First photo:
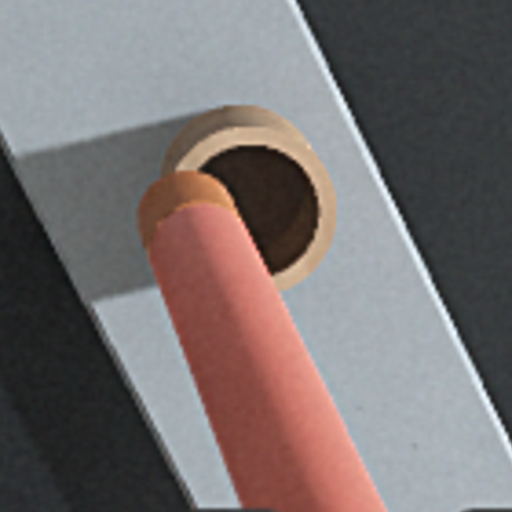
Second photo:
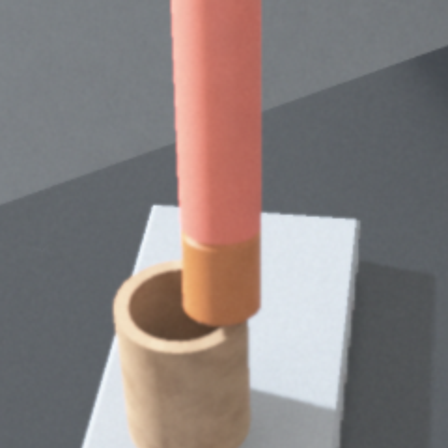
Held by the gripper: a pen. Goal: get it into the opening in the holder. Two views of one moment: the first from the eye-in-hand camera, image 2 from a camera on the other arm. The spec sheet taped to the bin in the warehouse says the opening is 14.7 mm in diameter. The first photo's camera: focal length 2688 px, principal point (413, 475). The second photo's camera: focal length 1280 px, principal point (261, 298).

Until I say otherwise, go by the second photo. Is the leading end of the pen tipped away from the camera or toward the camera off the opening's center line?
toward
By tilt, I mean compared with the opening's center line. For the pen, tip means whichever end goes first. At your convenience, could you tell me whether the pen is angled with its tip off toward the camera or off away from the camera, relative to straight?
Toward
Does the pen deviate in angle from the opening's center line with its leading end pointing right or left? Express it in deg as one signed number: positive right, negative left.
-1
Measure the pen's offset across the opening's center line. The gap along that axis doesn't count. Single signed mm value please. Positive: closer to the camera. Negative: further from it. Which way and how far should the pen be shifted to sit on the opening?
-4
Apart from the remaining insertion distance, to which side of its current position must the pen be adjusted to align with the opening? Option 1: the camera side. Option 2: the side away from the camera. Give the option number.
2
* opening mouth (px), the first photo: (251, 212)
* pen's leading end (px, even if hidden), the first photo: (184, 215)
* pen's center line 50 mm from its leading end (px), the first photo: (255, 379)
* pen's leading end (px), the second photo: (222, 309)
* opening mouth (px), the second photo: (181, 304)
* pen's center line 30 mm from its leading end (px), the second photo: (218, 103)
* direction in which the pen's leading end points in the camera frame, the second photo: [0.00, 0.84, 0.54]
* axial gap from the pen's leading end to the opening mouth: 3 mm
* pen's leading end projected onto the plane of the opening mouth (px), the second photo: (223, 324)
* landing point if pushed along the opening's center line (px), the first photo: (183, 211)
